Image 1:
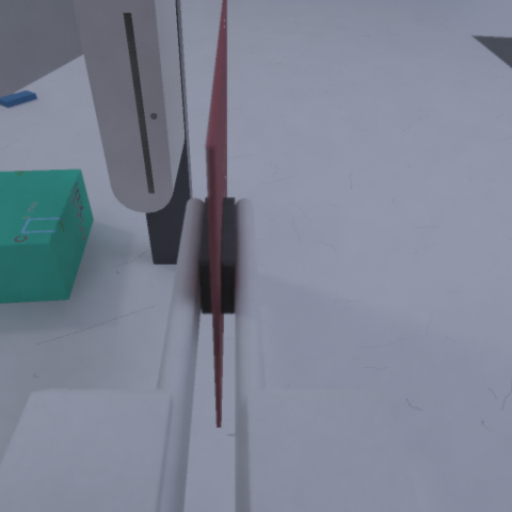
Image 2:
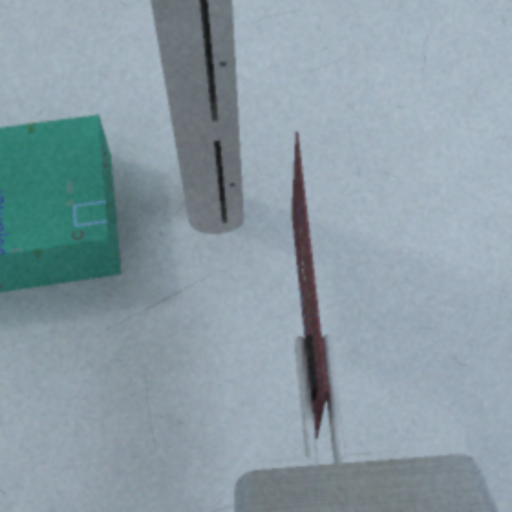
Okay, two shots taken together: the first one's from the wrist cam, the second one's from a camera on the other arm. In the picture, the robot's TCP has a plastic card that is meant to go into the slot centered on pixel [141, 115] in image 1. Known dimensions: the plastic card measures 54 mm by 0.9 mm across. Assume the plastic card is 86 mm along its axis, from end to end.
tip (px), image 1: [225, 97]
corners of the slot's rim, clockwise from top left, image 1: [123, 13], [131, 13], [154, 193], [148, 193]
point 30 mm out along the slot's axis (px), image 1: [120, 160]
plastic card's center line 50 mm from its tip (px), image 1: [222, 189]
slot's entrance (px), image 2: [221, 185]
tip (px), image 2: [294, 175]
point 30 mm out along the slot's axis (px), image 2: [225, 259]
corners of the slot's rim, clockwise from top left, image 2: [213, 141], [220, 140], [227, 222], [222, 223]
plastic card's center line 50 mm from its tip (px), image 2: [308, 307]
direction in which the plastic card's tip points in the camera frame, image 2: [-0.08, -0.88, 0.48]
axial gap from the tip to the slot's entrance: 2.0 mm
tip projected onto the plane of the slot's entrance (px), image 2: [293, 170]
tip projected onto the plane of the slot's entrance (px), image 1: [225, 95]

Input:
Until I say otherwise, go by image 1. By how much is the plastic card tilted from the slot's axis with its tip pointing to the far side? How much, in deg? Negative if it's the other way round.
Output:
-1

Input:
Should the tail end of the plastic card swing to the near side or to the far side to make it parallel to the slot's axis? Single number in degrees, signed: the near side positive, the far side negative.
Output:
+1

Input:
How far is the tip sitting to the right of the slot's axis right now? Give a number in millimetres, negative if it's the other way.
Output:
+22.5

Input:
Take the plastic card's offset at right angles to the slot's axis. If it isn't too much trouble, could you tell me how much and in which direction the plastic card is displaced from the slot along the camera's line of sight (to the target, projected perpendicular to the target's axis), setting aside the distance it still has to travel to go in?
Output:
14.4 mm toward the camera

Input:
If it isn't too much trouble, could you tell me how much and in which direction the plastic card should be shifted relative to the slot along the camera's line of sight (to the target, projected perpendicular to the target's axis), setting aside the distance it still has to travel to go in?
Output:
14.4 mm away from the camera

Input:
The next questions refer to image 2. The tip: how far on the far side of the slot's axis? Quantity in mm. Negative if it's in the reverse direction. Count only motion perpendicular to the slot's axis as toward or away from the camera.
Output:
-5.6
